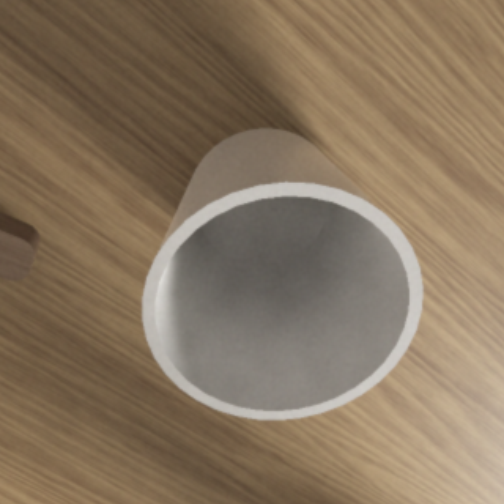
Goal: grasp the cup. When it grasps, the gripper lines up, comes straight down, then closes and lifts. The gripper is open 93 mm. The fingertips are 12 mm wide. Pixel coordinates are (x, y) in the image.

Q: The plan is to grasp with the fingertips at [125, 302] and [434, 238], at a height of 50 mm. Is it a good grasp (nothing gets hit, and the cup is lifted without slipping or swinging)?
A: Yes.
